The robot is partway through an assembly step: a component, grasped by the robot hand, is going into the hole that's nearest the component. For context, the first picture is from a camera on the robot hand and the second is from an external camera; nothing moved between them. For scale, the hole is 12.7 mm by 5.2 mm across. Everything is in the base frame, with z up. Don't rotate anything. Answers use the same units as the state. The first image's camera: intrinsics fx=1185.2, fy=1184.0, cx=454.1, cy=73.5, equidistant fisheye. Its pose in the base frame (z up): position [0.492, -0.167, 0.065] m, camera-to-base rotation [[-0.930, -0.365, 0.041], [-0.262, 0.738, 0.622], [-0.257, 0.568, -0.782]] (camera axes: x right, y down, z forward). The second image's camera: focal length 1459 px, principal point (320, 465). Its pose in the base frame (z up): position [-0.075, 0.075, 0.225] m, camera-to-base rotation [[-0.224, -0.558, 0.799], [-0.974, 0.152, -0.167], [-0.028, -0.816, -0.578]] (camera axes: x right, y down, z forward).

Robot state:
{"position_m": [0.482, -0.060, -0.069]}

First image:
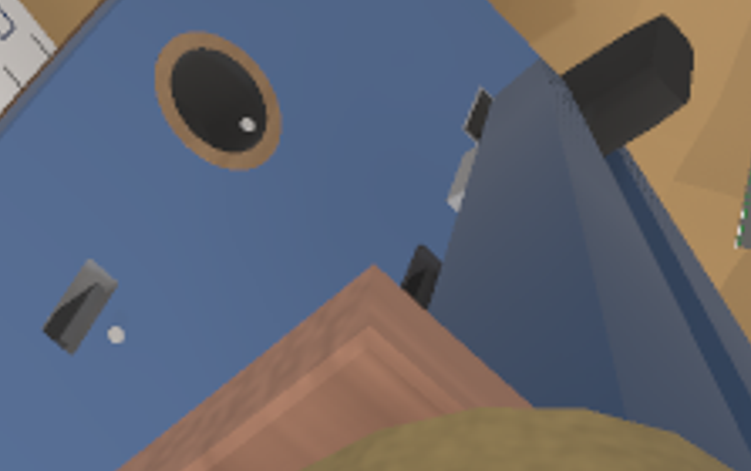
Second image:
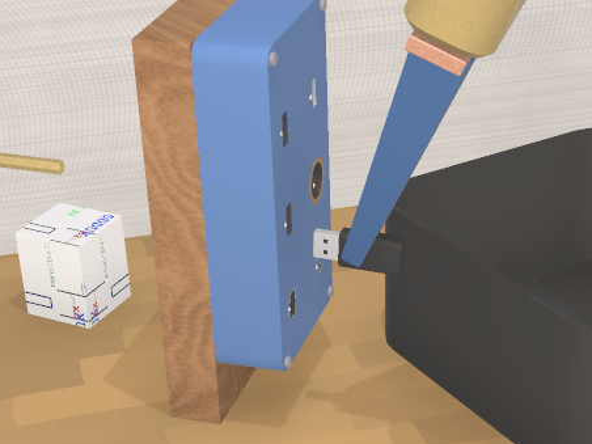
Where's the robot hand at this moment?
[0.482, -0.060, -0.069]
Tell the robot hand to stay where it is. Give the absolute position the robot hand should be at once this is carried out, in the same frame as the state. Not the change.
[0.482, -0.060, -0.069]
